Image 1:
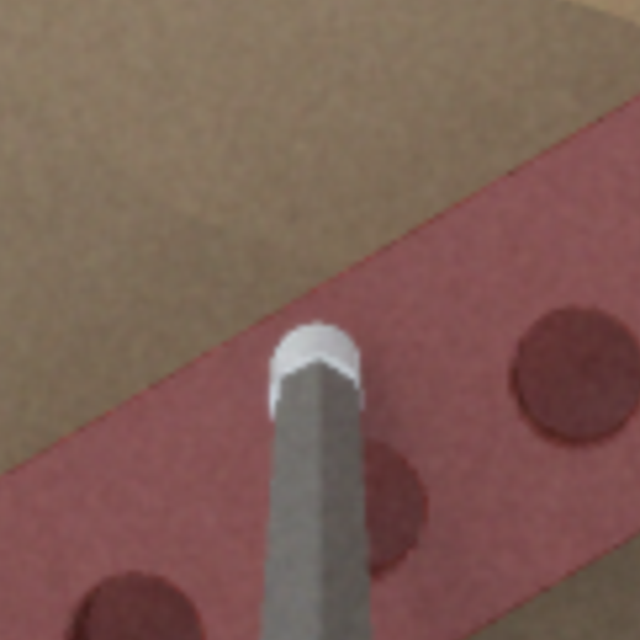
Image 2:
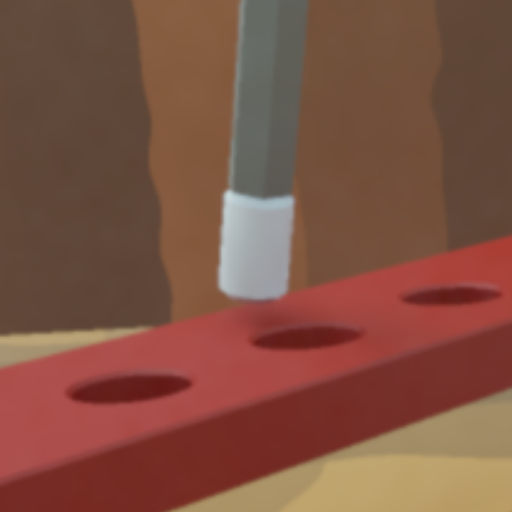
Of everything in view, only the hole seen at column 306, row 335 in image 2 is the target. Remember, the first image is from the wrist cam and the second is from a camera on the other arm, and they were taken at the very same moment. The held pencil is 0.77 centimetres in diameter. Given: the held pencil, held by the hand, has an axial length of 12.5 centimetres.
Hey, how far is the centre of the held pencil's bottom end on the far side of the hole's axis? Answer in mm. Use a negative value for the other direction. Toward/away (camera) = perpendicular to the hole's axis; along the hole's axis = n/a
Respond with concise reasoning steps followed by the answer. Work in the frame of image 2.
Leading end at (252, 295), hole at (306, 335)
Gap along the axis ≈ 2.3 mm
Pushed straight in, it lands at (254, 315)
Its miss has a component of 24.5 px away from the camera
Scale that way ≈ 1.99 px/mm
Offset = 24.5 / 1.99 = 12.3 mm
=> +12.3
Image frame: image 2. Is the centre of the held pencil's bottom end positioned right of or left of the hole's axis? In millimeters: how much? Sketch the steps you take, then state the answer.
Leading end at (252, 295), hole at (306, 335)
Gap along the axis ≈ 2.3 mm
Pushed straight in, it lands at (254, 315)
Its miss has a component of 50.6 px left
Scale that way ≈ 9.09 px/mm
Offset = 50.6 / 9.09 = 5.6 mm
=> Left, 5.6 mm
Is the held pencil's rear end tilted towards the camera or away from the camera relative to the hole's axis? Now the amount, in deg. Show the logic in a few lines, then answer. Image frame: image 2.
If it were straight, the held pencil would be seen about 79° from end-on
It's seen about 70° from end-on
Its rear end leans 79 - 70 = 9° towards the camera, so its leading end points away from the camera
=> Towards, 9°
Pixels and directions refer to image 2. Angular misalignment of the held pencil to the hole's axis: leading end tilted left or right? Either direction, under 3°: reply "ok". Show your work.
Leading end at (252, 295)
30 mm back along its center line: (272, 30)
If it were straight, that would be at (227, 25)
The difference has a component of 43.8 px right
At about 9.35 px/mm, that's 43.8 / 9.35 = 4.7 mm
Its rear end leans asin(4.7 / 30) = 9° that way, so its leading end points left
=> Left
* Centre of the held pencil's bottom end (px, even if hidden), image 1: (316, 363)
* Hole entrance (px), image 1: (357, 511)
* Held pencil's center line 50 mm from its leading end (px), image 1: (315, 558)
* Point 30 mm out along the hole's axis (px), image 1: (312, 569)
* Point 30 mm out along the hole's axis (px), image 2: (283, 47)
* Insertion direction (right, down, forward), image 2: [0.08, 0.96, 0.26]
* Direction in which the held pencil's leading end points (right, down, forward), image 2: [-0.09, 0.91, 0.39]
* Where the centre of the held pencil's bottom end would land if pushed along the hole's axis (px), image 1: (320, 361)
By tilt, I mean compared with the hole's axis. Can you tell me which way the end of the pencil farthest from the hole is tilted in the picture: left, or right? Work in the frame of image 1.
Right
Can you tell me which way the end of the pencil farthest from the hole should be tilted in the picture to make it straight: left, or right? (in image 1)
Left
